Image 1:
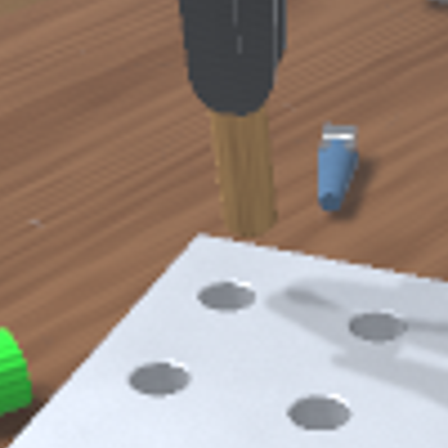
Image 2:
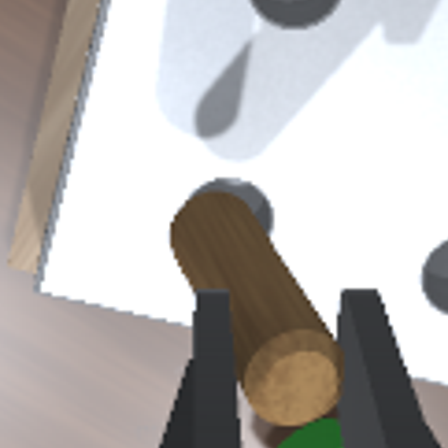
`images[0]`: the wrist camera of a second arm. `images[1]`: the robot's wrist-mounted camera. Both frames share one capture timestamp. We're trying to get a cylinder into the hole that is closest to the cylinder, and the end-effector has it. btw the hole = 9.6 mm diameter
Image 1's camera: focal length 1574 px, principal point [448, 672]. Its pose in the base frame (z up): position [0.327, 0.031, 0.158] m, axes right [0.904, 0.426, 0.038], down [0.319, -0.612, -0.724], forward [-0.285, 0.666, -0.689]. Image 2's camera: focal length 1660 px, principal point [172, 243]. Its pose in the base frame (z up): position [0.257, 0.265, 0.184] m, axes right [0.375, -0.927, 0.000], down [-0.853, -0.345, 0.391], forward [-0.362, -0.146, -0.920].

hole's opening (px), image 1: [227, 295]
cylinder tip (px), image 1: [251, 224]
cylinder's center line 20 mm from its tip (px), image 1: [239, 122]
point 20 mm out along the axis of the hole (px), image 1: [220, 186]
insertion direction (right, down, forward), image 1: [-0.04, 0.72, 0.69]
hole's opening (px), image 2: [227, 220]
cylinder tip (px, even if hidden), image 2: [209, 227]
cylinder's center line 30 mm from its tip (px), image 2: [289, 365]
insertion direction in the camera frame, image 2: [0.00, -0.39, 0.92]
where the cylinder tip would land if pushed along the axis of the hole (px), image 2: [207, 184]
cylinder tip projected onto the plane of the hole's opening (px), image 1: [254, 290]

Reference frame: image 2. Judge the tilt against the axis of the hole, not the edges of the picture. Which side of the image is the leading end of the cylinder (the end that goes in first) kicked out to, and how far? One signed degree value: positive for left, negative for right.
12°

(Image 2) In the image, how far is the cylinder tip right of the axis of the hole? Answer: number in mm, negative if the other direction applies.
-1.9

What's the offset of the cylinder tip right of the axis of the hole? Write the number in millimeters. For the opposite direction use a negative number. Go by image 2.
-1.9

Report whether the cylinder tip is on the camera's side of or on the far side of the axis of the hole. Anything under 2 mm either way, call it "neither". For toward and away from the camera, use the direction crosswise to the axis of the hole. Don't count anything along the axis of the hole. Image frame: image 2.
camera's side

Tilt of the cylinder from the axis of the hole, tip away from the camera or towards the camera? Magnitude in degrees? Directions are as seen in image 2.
towards, 2 deg
